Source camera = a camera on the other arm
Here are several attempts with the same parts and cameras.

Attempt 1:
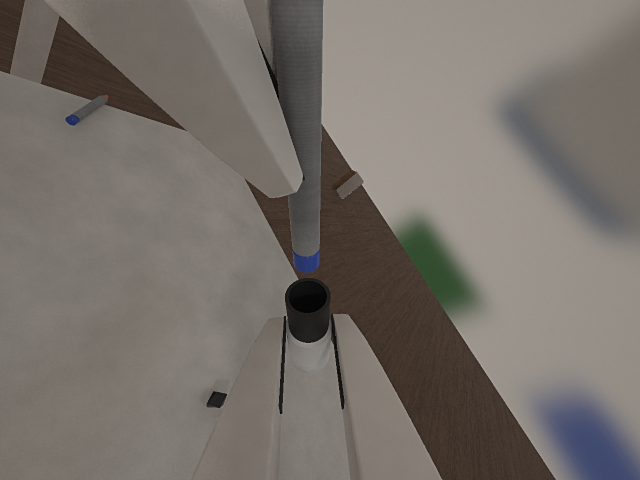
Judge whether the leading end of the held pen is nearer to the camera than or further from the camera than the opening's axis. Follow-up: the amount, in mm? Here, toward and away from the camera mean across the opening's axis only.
0.0 mm

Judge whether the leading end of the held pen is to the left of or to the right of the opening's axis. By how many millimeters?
0.0 mm

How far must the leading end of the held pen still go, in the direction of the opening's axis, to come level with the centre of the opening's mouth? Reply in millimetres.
19.1 mm

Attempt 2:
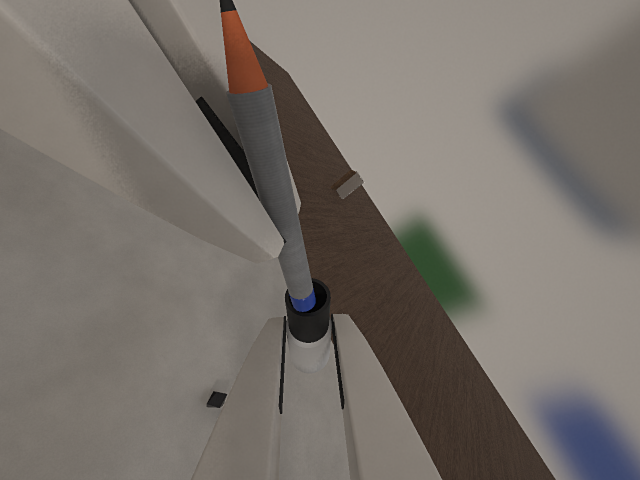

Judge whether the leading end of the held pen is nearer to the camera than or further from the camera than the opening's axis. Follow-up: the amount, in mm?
4.2 mm nearer

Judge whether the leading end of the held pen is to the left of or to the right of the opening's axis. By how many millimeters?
1.4 mm left

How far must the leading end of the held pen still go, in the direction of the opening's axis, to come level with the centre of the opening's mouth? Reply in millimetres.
1.5 mm

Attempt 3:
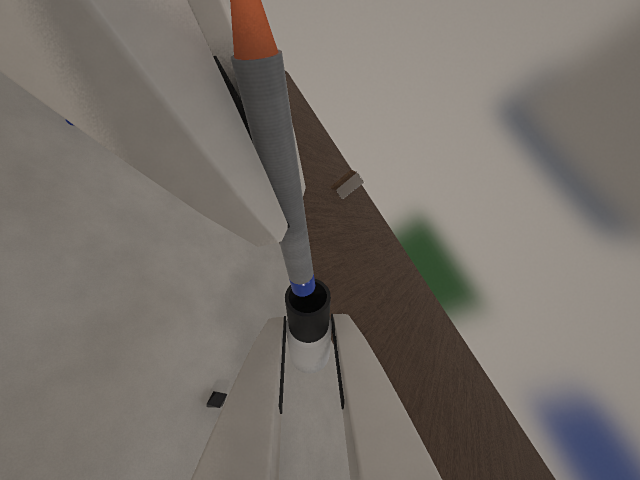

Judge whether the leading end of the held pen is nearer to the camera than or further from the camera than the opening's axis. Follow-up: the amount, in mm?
1.0 mm nearer

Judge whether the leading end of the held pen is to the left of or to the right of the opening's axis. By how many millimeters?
1.4 mm left

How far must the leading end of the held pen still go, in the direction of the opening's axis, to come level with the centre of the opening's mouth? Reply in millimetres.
7.1 mm

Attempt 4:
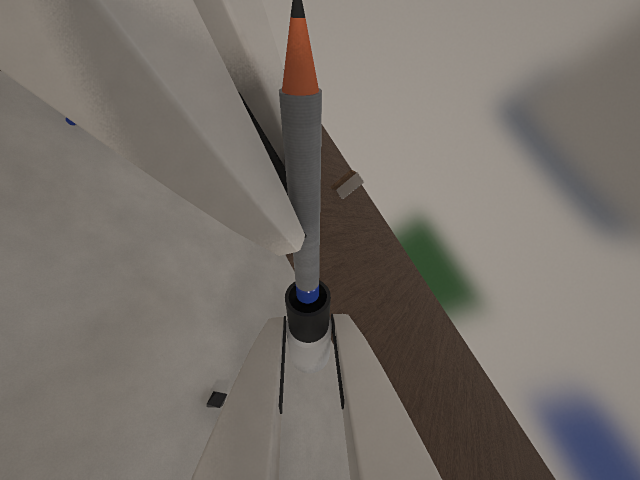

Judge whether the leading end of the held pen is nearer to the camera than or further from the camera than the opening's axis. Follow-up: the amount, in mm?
0.3 mm further

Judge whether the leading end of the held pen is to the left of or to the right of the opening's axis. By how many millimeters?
0.0 mm

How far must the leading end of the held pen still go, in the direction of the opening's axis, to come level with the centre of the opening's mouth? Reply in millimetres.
0.2 mm

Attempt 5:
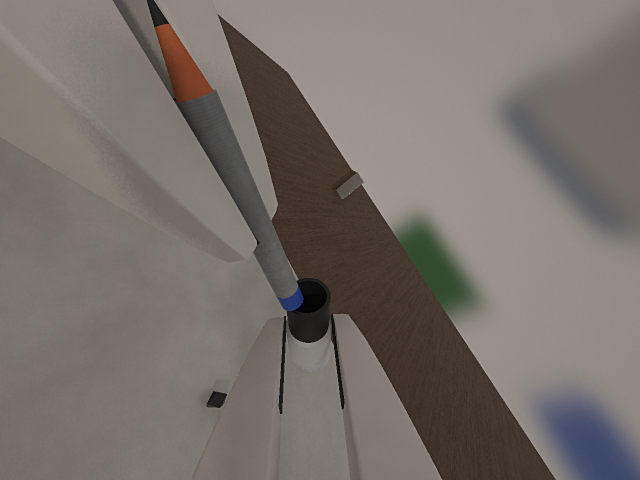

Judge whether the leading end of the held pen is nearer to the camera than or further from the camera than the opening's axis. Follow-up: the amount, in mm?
2.9 mm nearer

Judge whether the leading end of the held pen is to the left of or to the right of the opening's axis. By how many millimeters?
6.1 mm left

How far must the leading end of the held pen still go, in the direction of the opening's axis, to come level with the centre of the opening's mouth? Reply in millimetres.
0.9 mm

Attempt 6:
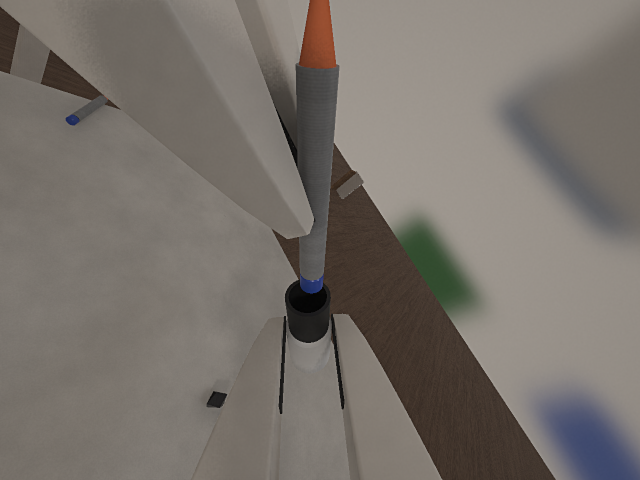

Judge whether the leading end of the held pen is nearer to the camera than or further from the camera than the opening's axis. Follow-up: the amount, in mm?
2.0 mm further

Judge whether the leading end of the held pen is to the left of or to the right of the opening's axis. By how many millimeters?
1.6 mm right

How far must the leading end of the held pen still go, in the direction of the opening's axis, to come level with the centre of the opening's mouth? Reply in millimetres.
4.2 mm
